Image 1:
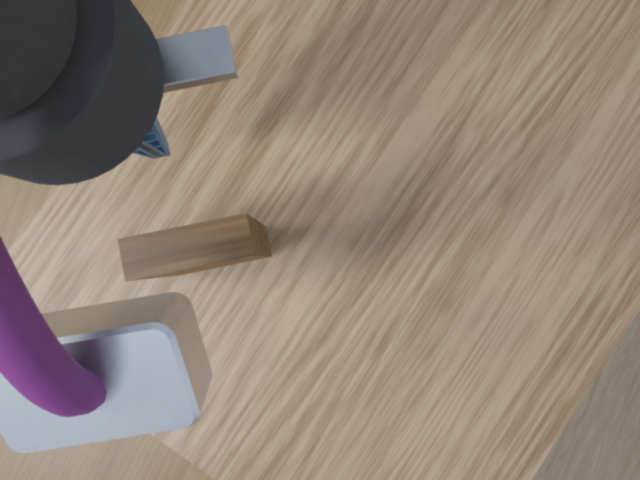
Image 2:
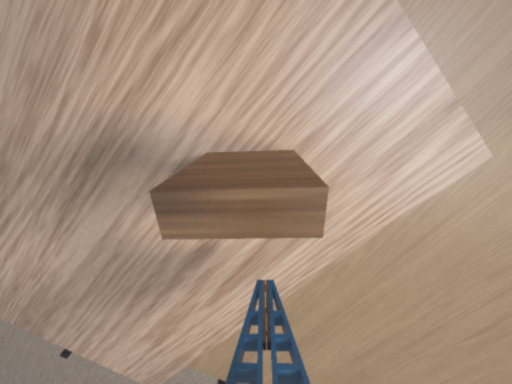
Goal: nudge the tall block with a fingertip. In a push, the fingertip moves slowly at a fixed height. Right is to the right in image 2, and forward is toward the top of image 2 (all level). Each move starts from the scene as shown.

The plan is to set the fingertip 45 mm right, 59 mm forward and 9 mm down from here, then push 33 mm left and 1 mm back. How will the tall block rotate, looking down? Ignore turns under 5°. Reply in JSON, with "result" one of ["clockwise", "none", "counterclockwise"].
{"result": "none"}

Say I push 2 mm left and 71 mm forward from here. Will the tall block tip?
Yes

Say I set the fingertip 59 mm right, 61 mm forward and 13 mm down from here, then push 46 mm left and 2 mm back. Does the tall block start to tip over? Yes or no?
No

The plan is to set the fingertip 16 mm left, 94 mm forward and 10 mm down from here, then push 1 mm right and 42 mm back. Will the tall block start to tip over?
Yes.

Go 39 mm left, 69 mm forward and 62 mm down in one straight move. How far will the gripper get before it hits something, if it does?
About 60 mm
